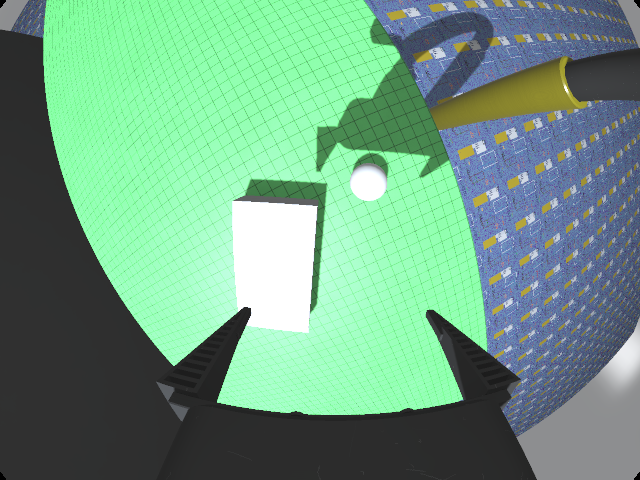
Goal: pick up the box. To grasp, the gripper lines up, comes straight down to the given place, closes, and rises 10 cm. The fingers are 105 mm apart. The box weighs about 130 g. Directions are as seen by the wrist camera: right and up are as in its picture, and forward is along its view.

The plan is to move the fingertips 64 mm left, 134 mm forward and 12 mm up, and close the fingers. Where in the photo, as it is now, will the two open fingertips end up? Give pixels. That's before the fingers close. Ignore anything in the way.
[229, 265] and [319, 269]

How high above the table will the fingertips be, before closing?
24 mm

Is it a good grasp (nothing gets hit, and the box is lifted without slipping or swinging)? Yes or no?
Yes

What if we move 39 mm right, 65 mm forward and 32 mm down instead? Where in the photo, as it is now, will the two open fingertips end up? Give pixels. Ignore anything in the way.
[317, 326] and [432, 323]

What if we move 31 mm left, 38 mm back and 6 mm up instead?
[171, 315] and [397, 329]

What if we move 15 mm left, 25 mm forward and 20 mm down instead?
[242, 325] and [390, 330]

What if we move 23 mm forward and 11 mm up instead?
[259, 285] and [413, 287]

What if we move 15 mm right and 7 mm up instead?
[275, 300] and [447, 300]

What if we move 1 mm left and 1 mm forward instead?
[250, 310] and [424, 312]

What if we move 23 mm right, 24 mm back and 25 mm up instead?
[283, 275] and [482, 275]

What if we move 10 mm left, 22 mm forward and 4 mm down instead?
[246, 306] and [399, 310]
